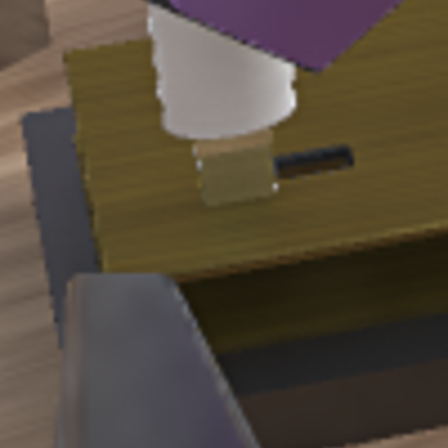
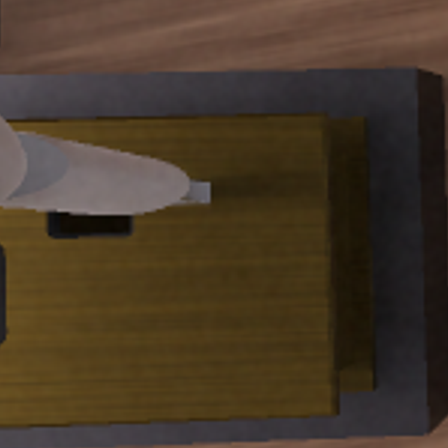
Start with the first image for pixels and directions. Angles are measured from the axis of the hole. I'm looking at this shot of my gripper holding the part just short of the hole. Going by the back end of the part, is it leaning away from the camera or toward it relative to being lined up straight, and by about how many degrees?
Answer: Toward the camera, 5°

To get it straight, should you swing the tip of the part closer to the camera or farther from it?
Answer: closer

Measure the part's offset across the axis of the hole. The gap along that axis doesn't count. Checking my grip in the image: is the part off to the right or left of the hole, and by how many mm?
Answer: Left, 8.1 mm

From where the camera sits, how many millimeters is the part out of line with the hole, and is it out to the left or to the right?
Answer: 8.1 mm, to the left

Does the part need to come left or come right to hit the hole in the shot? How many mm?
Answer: Right, 8.1 mm

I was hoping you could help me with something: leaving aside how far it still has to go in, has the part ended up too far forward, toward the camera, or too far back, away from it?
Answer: forward

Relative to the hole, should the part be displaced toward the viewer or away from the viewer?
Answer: Away from the viewer

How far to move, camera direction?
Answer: 4.4 mm away from the camera.

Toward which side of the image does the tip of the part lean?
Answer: Right

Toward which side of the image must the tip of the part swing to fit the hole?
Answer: Left

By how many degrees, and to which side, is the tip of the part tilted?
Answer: 2° to the right
